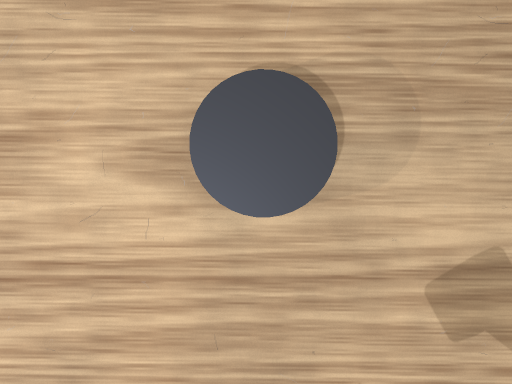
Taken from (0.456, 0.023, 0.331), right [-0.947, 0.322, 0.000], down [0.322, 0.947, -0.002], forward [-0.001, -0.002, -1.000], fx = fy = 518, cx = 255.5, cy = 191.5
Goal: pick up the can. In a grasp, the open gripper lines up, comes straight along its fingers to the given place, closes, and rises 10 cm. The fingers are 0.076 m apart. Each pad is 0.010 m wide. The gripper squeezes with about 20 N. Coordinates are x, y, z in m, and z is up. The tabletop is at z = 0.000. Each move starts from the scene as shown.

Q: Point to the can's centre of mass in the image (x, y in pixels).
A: (263, 146)

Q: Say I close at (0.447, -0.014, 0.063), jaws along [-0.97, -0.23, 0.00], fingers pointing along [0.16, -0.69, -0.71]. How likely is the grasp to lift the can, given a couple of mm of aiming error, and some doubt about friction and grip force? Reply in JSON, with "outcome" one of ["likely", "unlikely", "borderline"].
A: {"outcome": "unlikely"}

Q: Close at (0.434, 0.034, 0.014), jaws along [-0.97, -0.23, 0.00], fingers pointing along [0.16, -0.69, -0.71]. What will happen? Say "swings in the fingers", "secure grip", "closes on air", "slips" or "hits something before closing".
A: slips
